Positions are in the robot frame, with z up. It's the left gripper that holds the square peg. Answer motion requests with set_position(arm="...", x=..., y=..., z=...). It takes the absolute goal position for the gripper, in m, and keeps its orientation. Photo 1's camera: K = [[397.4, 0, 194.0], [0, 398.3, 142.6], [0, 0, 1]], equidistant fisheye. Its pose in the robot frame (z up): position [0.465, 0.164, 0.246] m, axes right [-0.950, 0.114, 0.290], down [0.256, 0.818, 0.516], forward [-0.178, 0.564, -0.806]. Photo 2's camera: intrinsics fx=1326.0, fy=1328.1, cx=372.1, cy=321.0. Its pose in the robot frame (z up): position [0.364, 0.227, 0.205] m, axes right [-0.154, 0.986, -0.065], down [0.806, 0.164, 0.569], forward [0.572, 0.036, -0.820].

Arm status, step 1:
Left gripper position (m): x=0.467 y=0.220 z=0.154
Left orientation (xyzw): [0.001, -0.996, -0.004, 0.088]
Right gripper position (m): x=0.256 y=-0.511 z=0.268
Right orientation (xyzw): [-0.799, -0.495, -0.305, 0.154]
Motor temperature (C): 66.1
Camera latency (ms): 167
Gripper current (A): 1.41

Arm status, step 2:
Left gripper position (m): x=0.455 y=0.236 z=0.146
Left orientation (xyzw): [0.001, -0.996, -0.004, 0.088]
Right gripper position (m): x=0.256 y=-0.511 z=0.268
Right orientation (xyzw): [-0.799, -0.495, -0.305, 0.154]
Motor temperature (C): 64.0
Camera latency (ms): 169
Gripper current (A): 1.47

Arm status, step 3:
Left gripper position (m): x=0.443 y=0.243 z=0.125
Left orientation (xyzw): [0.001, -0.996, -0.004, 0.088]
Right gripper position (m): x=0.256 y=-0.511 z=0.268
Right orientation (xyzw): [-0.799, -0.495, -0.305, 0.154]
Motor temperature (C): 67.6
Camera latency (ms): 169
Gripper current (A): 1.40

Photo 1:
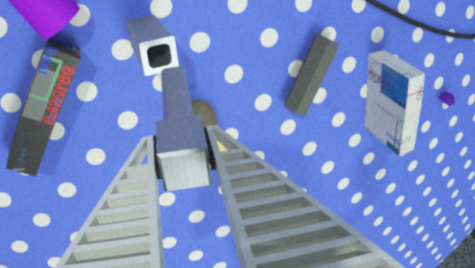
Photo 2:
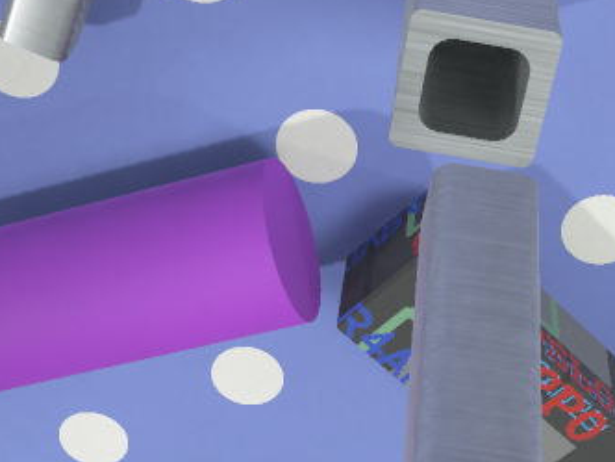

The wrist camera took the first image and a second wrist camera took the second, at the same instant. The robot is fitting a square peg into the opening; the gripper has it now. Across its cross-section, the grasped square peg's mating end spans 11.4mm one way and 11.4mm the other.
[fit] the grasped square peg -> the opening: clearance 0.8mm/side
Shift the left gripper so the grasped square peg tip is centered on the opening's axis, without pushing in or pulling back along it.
set_position(arm="left", x=0.443, y=0.242, z=0.125)
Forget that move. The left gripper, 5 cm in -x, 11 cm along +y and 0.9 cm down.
set_position(arm="left", x=0.393, y=0.353, z=0.116)
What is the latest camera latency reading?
169 ms
